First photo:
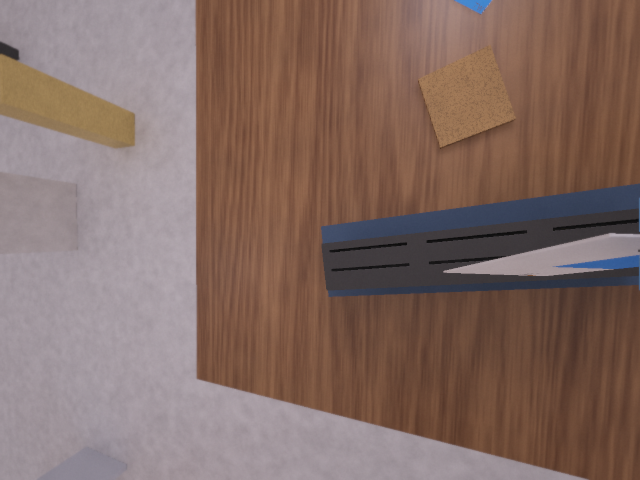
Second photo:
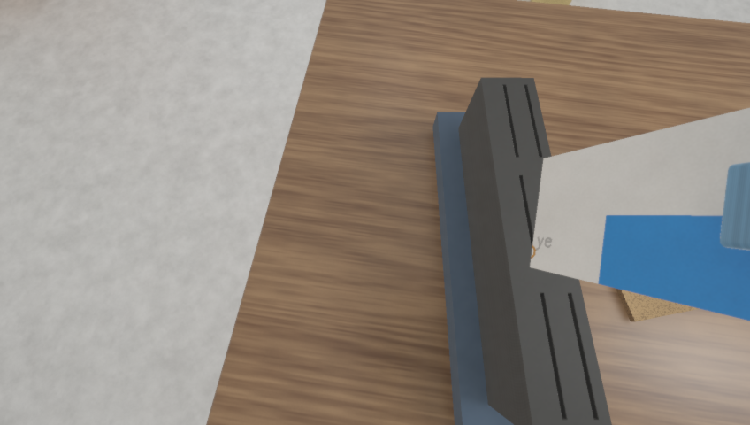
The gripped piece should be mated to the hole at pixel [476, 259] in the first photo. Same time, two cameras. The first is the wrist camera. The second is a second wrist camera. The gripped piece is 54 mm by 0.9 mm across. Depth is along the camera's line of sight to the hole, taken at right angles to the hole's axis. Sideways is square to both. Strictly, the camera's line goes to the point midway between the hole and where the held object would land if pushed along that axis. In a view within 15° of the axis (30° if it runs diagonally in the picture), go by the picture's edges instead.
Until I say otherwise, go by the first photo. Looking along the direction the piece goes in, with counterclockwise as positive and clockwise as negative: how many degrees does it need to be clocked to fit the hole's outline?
6°

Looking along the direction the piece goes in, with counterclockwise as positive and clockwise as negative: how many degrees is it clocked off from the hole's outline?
-6°

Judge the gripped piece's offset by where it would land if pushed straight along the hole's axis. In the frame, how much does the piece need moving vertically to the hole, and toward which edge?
6 mm, toward the top edge

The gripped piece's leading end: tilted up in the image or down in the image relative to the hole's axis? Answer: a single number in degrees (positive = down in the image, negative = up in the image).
14
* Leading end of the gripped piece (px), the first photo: (493, 273)
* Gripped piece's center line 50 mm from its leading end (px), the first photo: (581, 260)
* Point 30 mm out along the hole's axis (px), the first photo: (491, 264)
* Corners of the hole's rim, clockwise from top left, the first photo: (429, 261), (528, 254), (529, 257), (429, 264)
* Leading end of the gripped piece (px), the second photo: (537, 212)
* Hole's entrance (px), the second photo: (528, 219)
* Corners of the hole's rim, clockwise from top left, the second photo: (519, 175), (522, 175), (539, 268), (535, 268)
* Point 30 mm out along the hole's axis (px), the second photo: (560, 199)
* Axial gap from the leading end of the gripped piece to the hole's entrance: 20 mm
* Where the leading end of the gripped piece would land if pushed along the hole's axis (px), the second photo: (518, 224)
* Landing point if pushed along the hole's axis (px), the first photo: (483, 269)
